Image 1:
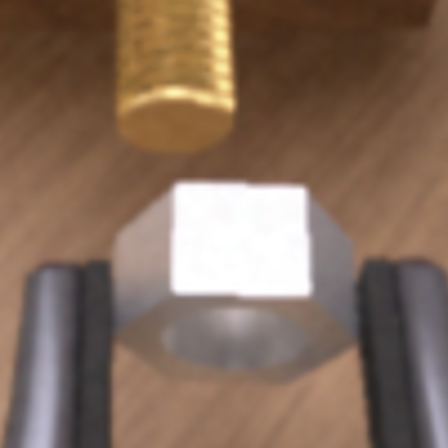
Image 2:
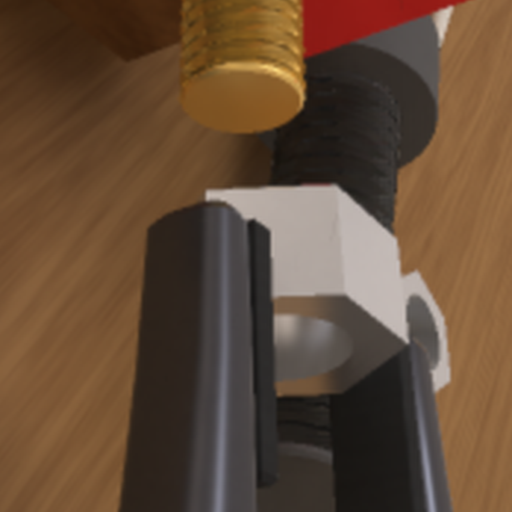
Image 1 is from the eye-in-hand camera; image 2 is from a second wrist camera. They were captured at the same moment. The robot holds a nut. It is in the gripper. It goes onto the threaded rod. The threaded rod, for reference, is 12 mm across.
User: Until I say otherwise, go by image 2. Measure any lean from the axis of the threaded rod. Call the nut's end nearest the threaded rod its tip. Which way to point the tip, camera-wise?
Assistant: Toward the camera.

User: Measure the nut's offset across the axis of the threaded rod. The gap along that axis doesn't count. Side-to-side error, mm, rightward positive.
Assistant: 2.7 mm

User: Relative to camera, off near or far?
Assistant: Far

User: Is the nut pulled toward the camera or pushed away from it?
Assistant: pushed

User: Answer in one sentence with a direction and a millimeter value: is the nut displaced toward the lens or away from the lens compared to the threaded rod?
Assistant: It is displaced 4.6 mm away from the lens.
